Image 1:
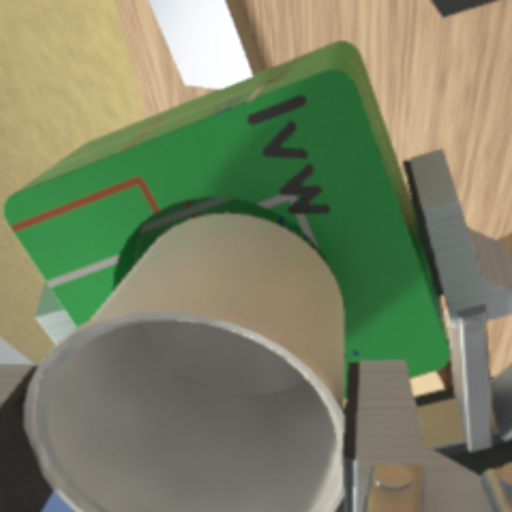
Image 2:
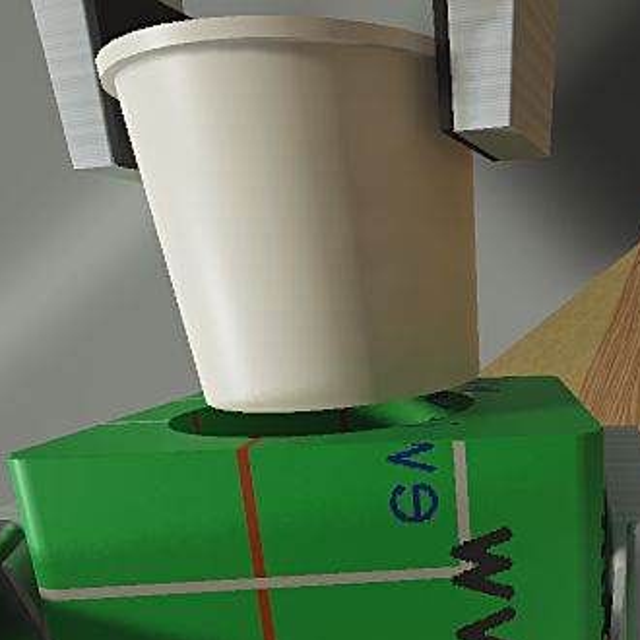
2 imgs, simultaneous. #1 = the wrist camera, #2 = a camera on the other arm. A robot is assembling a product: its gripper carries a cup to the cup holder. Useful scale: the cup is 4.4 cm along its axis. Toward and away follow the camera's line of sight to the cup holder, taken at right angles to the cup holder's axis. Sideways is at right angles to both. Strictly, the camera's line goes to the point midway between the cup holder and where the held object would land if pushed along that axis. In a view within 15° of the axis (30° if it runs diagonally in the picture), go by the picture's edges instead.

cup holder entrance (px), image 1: [228, 308]
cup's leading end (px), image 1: [240, 312]
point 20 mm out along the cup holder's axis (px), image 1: [209, 354]
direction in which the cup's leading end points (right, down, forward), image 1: [0.01, -0.59, 0.81]
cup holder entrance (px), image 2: [331, 407]
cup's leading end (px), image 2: [349, 382]
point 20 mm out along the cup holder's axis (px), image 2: [317, 282]
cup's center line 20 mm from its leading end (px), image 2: [330, 254]
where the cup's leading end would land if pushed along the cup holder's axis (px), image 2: [352, 407]
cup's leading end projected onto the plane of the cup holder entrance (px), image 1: [243, 303]
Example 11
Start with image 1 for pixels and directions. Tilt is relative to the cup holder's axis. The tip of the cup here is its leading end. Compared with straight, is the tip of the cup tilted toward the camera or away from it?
The tip is tilted 4° toward the camera.
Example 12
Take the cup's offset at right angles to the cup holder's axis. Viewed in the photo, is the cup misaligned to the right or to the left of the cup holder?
Right
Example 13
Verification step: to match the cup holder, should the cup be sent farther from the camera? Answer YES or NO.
YES
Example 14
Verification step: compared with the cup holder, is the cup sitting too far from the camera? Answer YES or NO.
NO
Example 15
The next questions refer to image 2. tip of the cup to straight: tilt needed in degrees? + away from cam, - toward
-3°
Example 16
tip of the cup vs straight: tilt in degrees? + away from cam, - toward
+3°
